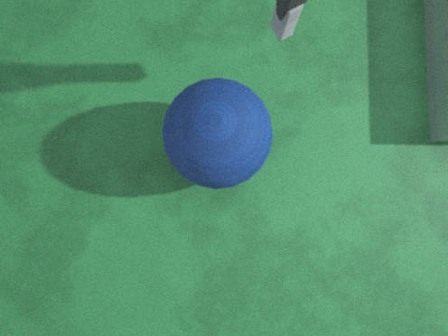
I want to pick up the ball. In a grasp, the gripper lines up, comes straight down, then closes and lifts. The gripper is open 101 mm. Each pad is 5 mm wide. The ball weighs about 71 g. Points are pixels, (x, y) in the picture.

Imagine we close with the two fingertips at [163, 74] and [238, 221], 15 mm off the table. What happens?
It's held firmly, and lifts cleanly.
